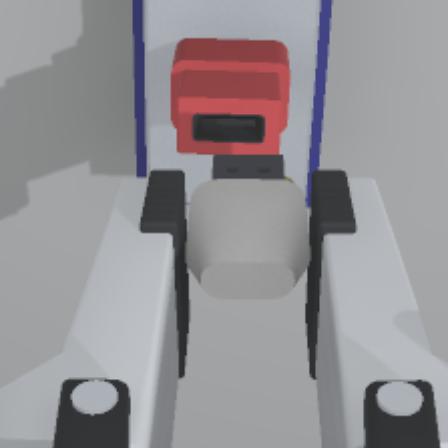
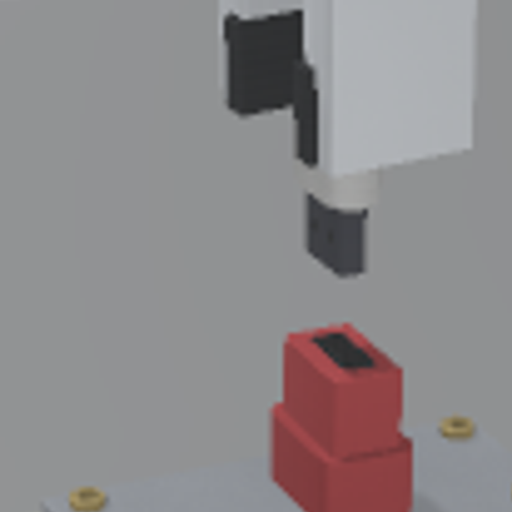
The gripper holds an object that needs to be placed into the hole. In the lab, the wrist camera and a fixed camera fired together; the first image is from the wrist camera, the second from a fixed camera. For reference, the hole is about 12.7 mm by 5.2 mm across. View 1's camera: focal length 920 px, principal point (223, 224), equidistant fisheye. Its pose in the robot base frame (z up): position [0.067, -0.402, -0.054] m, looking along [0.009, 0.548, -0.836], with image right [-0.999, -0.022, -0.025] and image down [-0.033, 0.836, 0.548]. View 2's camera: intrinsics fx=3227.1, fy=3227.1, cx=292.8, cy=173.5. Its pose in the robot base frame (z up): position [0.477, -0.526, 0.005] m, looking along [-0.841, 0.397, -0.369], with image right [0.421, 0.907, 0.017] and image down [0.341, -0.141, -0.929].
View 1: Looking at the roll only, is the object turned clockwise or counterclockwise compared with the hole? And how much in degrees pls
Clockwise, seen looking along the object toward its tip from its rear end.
Counterclockwise, 2°
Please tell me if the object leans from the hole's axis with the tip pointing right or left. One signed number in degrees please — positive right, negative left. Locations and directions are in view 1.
0
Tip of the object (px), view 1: (248, 165)
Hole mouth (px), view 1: (228, 128)
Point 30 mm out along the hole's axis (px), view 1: (224, 215)
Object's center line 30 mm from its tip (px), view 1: (247, 267)
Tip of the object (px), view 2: (334, 262)
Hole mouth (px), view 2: (343, 351)
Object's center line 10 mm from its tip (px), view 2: (336, 202)
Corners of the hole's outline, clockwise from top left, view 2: (310, 338), (340, 333), (376, 364), (345, 370)
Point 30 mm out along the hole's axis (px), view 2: (347, 172)
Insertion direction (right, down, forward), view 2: [-0.02, 0.93, 0.37]
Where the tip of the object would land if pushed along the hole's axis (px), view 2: (333, 342)
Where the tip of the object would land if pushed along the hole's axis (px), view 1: (248, 128)
